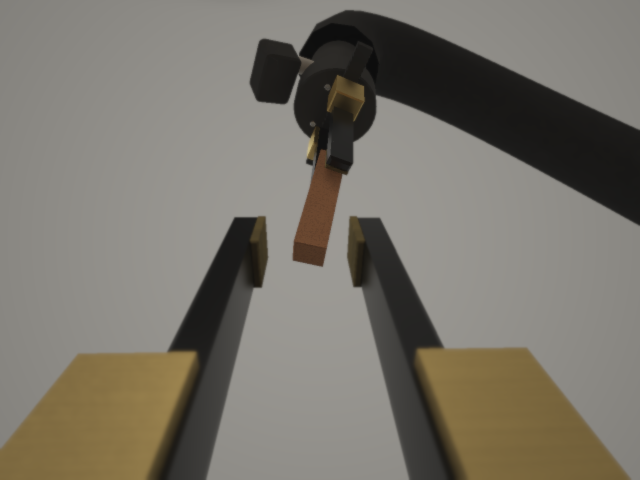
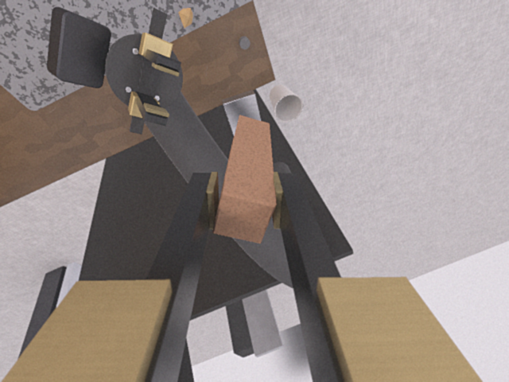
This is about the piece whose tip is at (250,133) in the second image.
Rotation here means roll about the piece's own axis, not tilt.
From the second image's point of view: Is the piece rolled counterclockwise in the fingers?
no
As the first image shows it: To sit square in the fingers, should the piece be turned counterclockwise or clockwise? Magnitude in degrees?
clockwise, 15°
